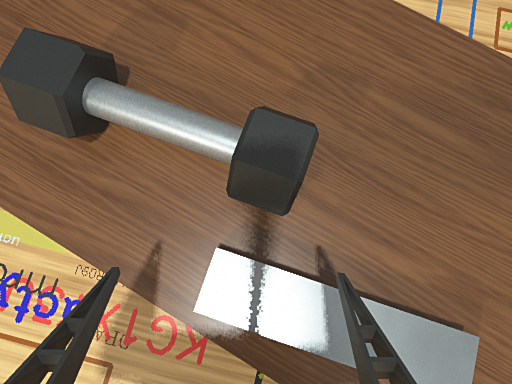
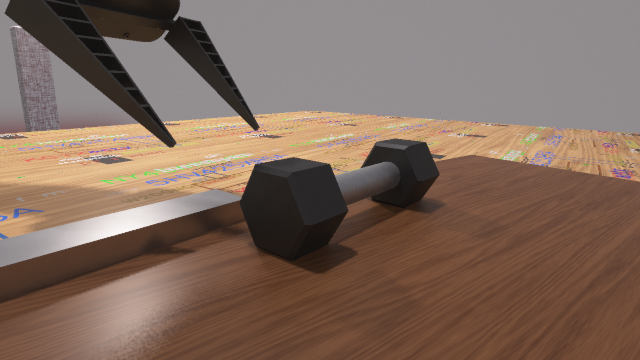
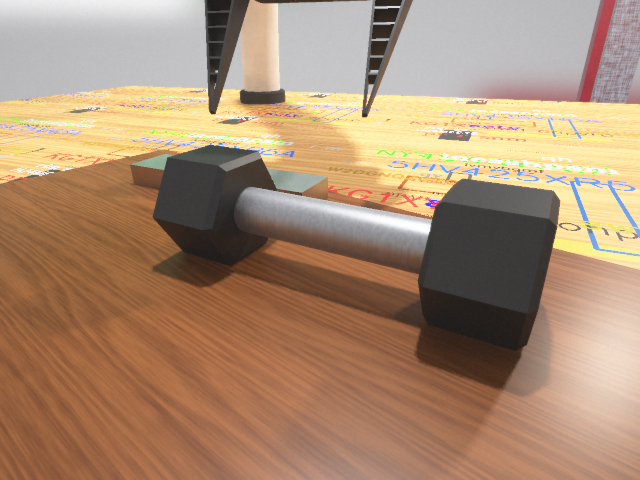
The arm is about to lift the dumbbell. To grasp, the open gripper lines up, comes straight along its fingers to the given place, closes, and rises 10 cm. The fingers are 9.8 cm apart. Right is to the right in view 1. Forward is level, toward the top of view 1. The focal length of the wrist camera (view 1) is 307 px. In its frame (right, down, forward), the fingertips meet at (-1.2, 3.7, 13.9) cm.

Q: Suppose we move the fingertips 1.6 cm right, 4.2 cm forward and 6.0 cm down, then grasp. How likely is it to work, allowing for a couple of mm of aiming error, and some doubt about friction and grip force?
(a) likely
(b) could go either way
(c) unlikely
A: c

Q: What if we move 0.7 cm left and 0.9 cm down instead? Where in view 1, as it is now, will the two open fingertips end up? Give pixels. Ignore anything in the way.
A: (113, 269) and (317, 274)

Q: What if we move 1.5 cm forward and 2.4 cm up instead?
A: (96, 233) and (351, 240)

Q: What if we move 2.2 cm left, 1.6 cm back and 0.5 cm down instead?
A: (72, 304) and (287, 309)

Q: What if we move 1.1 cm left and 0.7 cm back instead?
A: (93, 285) and (312, 291)
